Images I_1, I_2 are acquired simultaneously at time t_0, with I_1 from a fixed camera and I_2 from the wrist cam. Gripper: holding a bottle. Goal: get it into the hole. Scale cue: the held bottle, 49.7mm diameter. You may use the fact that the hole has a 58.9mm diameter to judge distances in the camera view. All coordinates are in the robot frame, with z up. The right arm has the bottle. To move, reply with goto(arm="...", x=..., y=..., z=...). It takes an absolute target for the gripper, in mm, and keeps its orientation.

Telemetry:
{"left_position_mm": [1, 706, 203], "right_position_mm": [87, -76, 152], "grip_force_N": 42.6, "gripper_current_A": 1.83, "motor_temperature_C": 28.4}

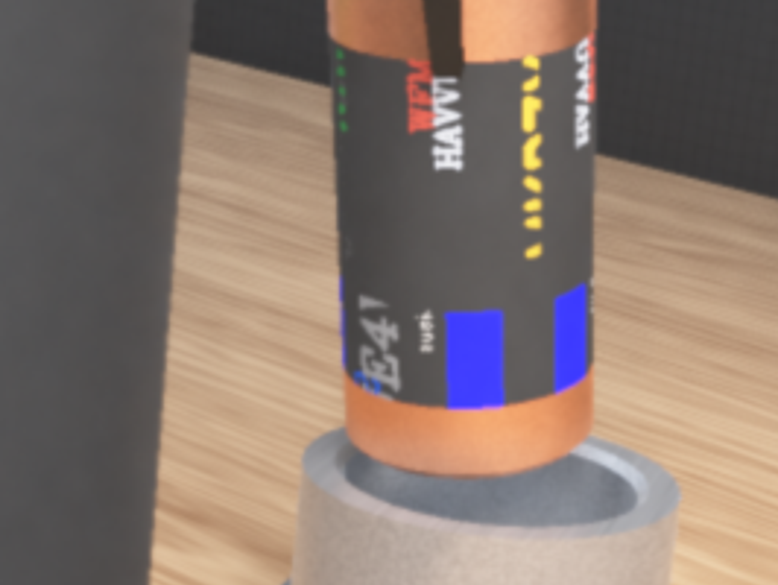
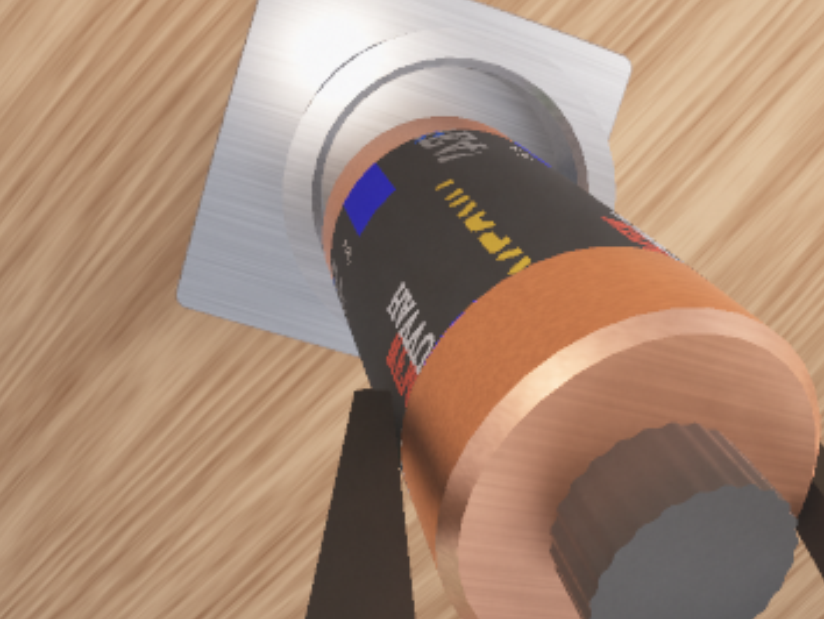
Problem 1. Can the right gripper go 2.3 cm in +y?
goto(arm="right", x=87, y=-53, z=152)
